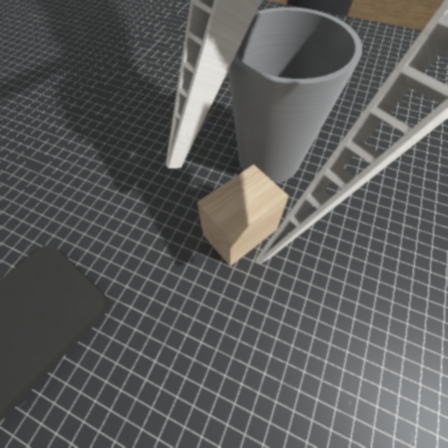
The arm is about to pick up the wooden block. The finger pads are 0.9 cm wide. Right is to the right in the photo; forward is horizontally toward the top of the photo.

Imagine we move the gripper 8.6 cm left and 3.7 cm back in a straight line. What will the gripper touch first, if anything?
Nothing
